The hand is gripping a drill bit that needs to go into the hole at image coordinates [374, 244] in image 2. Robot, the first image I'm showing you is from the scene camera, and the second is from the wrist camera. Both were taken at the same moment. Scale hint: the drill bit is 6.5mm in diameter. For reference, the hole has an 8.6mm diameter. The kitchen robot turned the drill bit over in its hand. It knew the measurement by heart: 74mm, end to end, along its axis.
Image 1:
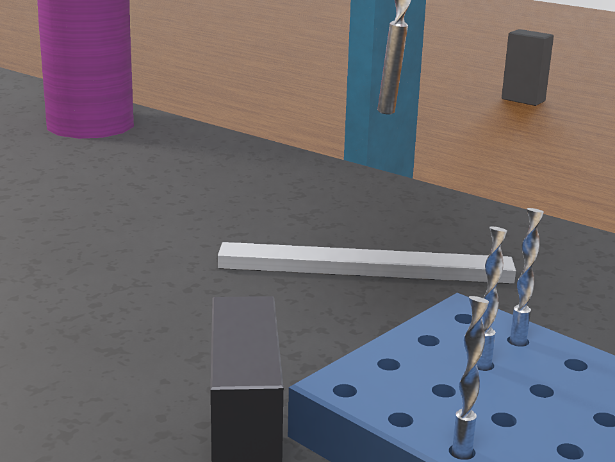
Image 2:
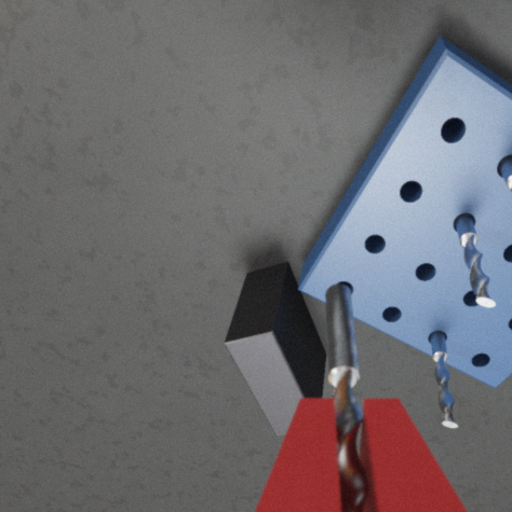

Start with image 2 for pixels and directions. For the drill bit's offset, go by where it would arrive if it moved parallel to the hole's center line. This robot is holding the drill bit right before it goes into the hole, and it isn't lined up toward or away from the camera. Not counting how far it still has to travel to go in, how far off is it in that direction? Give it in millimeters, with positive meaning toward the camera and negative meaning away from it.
+31.9 mm

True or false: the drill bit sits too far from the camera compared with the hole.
False

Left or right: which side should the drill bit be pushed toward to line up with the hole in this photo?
right

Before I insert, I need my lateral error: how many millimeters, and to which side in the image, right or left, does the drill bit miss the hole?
11.0 mm, left

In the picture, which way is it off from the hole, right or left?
left

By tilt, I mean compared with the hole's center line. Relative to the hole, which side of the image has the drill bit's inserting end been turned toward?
Left

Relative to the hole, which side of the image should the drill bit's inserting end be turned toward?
Right

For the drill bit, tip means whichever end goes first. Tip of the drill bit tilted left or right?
Left
